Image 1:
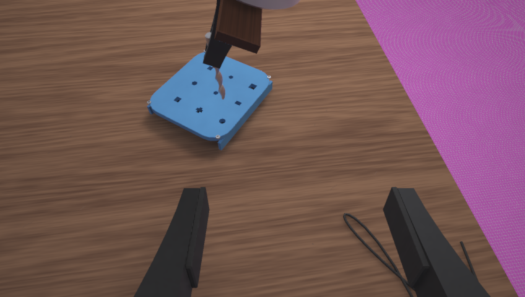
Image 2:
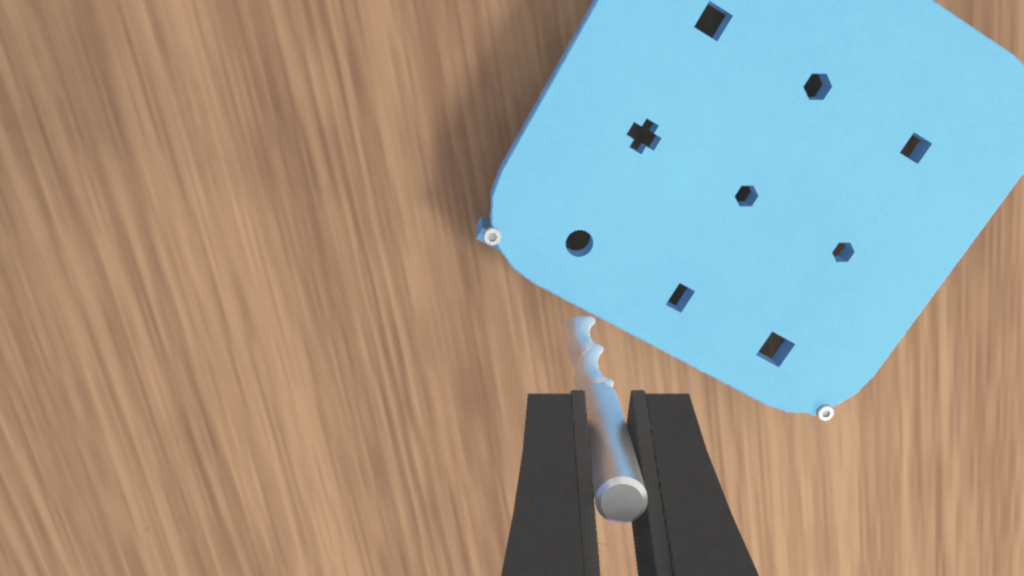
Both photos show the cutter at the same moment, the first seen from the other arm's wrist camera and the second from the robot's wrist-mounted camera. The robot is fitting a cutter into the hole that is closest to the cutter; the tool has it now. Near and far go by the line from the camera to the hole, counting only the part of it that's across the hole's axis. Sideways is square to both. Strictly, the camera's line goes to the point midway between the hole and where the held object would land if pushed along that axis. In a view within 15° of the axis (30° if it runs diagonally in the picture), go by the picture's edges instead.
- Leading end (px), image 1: [222, 96]
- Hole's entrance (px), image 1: [222, 121]
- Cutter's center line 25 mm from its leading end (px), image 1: [218, 76]
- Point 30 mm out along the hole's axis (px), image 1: [219, 99]
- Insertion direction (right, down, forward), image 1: [0.00, 0.58, 0.82]
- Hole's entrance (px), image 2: [579, 243]
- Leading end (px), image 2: [579, 323]
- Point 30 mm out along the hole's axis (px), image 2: [599, 284]
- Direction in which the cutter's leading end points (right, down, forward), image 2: [0.00, -0.28, 0.96]
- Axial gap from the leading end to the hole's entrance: 38.2 mm
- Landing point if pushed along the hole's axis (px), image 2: [557, 264]
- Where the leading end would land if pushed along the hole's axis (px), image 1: [226, 125]
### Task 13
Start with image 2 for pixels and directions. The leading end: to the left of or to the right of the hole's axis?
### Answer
Left
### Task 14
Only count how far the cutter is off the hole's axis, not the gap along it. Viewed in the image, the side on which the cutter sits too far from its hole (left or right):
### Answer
Left
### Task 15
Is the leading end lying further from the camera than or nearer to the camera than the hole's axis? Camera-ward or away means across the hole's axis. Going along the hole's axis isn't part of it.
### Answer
Further
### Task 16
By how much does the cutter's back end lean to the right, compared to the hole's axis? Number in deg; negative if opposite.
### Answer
-2
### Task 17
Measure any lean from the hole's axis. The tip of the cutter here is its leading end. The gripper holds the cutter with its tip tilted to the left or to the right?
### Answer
The tip is tilted to the right.
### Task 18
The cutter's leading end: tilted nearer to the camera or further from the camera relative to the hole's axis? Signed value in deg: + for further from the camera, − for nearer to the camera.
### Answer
4
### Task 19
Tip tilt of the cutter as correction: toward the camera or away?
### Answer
As correction, the tip should be tilted 4° toward the camera.
